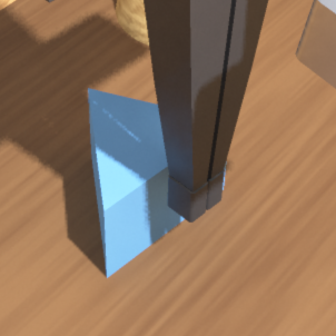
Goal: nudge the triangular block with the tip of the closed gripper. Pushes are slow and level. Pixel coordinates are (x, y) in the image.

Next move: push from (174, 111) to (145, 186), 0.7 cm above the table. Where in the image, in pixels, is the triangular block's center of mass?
(141, 172)

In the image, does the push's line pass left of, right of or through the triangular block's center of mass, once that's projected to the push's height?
Through it

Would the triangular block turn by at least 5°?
No.
